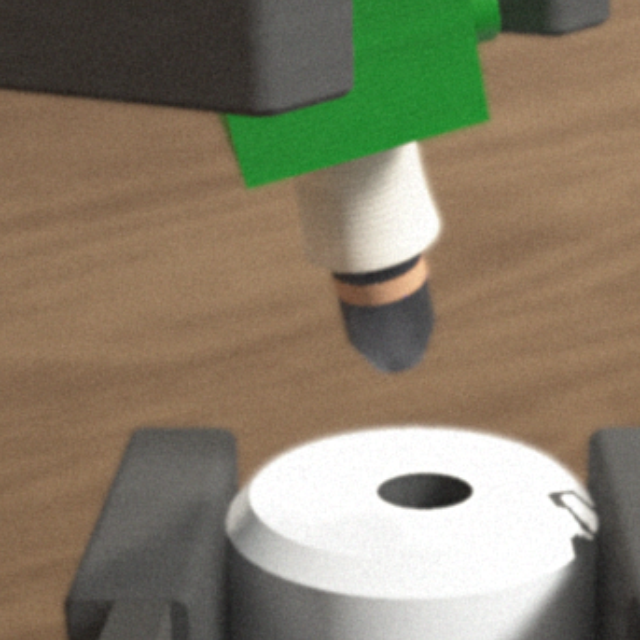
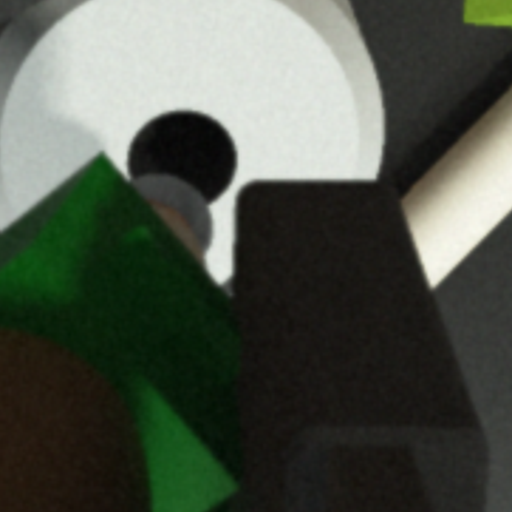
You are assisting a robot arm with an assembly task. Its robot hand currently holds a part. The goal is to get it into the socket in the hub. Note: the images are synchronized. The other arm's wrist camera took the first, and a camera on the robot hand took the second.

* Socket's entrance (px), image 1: [425, 490]
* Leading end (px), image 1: [397, 358]
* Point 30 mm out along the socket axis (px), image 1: [422, 89]
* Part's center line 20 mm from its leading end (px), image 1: [341, 108]
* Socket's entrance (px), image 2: [182, 161]
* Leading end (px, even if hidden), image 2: [172, 207]
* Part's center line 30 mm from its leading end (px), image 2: [31, 425]
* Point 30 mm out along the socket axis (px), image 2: [217, 376]
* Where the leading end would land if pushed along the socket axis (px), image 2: [162, 141]
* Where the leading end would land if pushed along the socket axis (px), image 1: [399, 493]
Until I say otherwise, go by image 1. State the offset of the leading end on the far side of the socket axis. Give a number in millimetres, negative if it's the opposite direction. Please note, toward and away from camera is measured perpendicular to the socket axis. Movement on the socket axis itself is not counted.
-0.4
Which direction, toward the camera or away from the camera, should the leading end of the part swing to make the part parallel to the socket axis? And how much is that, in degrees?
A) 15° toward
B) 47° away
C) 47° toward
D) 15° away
A
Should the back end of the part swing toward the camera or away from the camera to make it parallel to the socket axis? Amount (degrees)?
Away, 15°
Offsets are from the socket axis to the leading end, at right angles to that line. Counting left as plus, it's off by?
1.9 mm
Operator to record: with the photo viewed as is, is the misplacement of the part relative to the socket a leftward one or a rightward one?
Leftward
